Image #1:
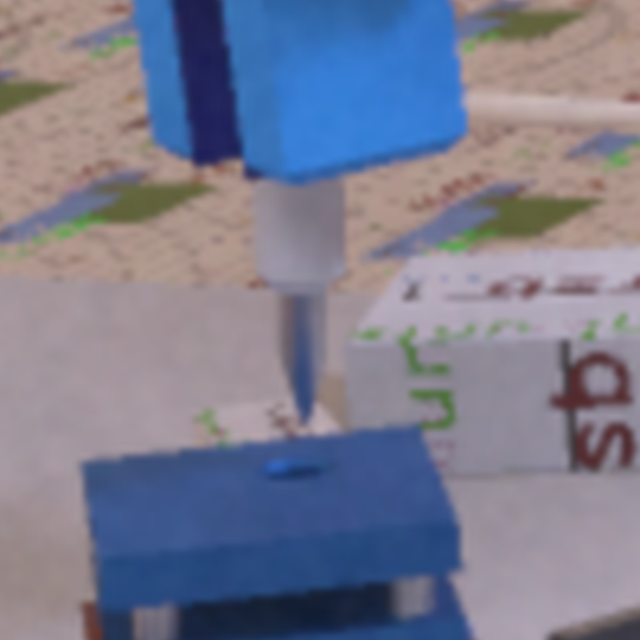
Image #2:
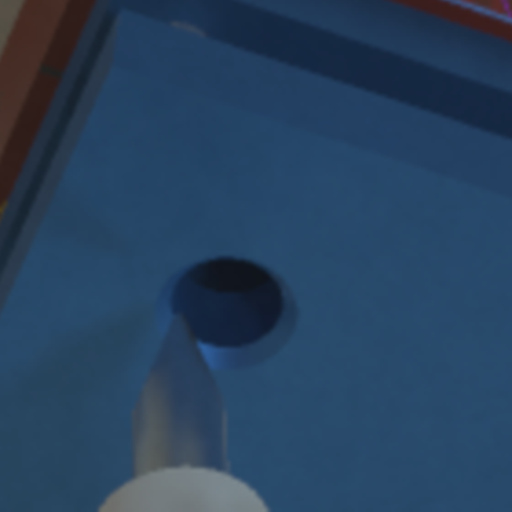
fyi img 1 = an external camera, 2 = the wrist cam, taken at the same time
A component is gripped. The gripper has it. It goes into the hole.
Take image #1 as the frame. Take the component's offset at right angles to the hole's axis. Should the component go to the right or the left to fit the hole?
It should go to the left.
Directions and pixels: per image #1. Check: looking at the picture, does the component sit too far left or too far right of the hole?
Too far right
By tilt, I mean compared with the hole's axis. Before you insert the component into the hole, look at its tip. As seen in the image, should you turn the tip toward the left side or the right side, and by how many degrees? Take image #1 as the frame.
The right side, 4 degrees
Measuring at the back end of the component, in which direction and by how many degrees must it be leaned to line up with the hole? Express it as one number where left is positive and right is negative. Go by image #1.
+4°
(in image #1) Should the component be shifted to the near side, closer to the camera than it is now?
Yes
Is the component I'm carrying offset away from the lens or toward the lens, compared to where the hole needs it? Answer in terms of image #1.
It's offset away from the lens.
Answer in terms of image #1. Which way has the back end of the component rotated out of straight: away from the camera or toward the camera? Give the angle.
Toward the camera, 3°
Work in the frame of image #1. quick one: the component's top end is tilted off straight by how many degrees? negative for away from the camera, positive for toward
+3°
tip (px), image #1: (305, 425)
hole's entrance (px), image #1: (295, 468)
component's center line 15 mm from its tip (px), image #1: (301, 294)
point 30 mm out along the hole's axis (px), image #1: (269, 201)
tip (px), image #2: (179, 318)
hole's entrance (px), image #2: (226, 313)
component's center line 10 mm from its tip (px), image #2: (180, 436)
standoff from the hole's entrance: 4 mm
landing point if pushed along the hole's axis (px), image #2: (182, 276)
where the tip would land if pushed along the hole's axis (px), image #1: (308, 458)
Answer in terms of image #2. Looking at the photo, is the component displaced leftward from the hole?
Yes
